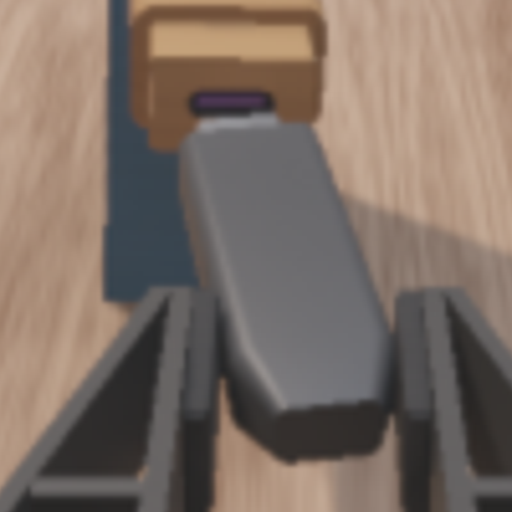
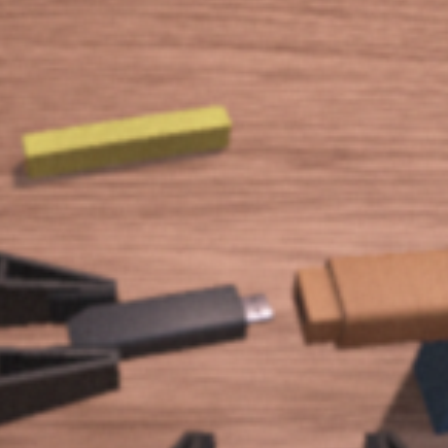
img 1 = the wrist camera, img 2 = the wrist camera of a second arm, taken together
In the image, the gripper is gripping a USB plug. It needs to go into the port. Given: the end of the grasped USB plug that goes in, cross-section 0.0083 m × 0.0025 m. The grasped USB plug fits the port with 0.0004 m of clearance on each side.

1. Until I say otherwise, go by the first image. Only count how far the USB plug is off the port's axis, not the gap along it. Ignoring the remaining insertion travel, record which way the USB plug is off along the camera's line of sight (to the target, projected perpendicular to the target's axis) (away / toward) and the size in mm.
Toward, 1.7 mm
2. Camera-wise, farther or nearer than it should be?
Nearer
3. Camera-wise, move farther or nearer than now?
Farther
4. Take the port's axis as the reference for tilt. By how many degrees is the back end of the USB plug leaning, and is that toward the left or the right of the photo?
5°, toward the right.
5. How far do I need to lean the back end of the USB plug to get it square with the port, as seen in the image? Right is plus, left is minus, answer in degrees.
-5°
